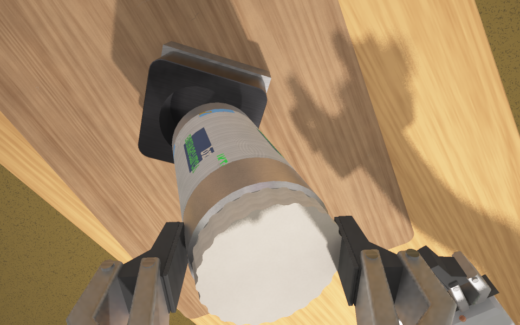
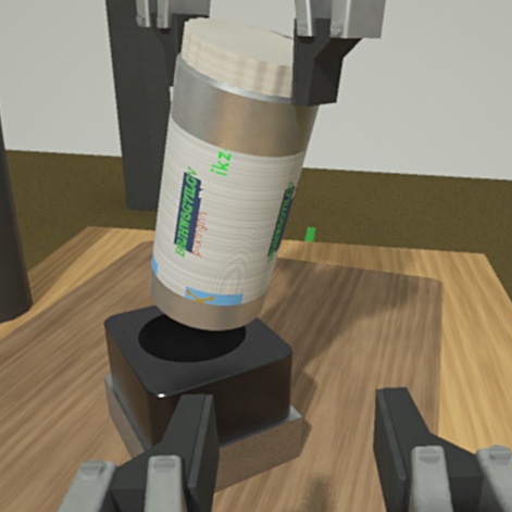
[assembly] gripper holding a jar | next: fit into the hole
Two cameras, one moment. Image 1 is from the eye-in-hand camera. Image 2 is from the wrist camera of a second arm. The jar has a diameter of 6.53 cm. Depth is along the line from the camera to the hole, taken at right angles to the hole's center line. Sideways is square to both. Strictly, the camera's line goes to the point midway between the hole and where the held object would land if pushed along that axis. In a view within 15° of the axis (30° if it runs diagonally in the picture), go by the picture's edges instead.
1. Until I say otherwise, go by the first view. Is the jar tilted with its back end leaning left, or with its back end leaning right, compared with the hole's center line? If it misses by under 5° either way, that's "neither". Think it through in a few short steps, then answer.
Leading end at (215, 143)
50 mm back along its center line: (228, 171)
If it were straight, that would be at (207, 174)
The difference has a component of 19.2 px right
At about 1.56 px/mm, that's 19.2 / 1.56 = 12.3 mm
Its back end leans asin(12.3 / 50) = 14° that way, so its leading end points left
Answer: right
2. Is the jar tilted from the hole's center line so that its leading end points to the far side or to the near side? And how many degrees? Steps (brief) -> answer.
Leading end at (215, 143)
50 mm back along its center line: (228, 171)
If it were straight, that would be at (207, 174)
The difference has a component of 7.9 px to the near side
At about 1.37 px/mm, that's 7.9 / 1.37 = 5.8 mm
Its back end leans asin(5.8 / 50) = 7° that way, so its leading end points to the far side
Answer: far side, 7°
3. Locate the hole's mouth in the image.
(197, 124)
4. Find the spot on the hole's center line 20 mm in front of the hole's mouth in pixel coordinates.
(194, 132)
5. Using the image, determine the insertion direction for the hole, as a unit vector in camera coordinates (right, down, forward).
[-0.02, -0.45, 0.89]
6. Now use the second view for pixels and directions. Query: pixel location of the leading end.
(207, 294)
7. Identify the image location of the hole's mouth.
(193, 332)
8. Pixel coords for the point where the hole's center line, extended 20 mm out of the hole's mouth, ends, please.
(191, 304)
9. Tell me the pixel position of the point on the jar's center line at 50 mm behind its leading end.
(222, 219)
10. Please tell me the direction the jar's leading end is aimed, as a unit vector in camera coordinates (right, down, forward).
[-0.25, 0.78, 0.57]
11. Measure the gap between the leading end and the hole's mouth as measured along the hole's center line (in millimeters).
34.7 mm
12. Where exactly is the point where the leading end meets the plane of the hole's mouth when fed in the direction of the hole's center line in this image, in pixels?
(209, 345)
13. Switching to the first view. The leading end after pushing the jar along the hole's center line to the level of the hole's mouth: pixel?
(219, 127)
